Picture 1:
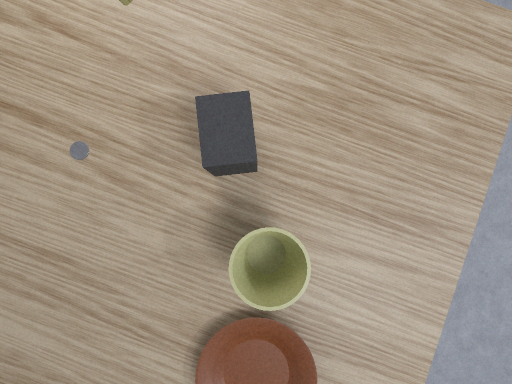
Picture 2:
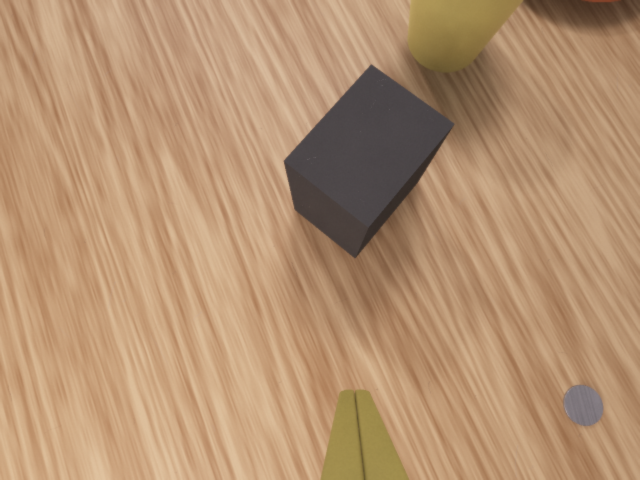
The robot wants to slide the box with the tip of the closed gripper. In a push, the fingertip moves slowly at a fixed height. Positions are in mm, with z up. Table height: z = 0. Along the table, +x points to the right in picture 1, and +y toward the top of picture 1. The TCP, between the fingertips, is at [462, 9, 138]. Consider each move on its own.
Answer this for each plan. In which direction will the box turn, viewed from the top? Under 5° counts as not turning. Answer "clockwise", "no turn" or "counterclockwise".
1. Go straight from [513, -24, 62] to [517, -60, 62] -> counterclockwise
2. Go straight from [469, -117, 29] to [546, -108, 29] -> counterclockwise
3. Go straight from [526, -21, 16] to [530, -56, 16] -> no turn
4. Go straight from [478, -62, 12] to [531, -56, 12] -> clockwise
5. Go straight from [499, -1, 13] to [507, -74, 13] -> counterclockwise
